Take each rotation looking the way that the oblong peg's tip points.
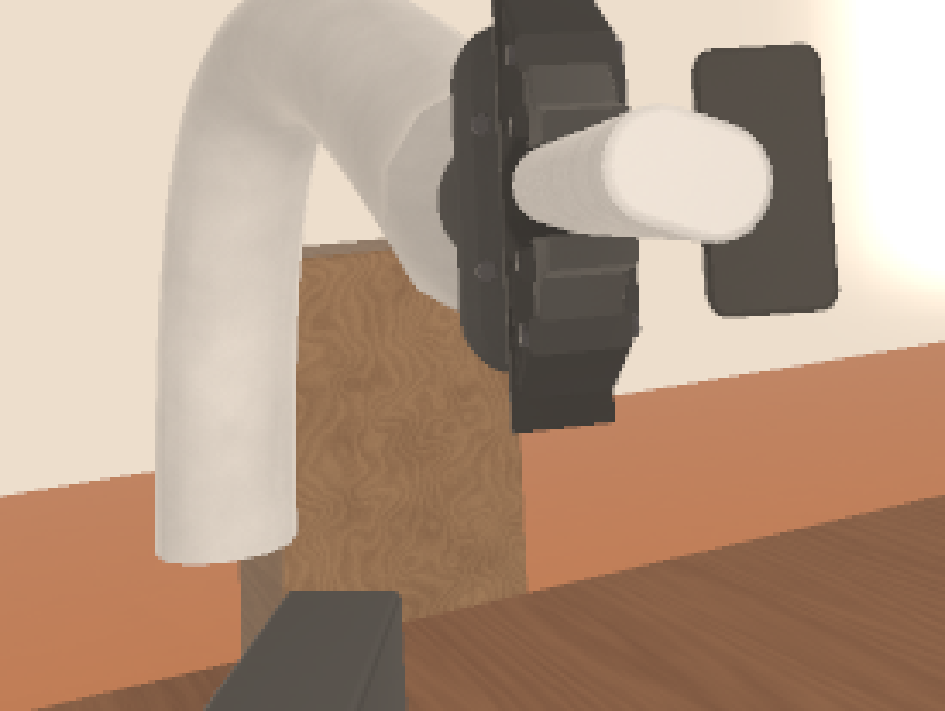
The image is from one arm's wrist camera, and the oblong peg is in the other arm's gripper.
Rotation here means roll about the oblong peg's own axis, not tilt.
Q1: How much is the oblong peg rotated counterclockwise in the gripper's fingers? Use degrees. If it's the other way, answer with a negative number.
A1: 21
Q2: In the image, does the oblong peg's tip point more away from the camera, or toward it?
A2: toward
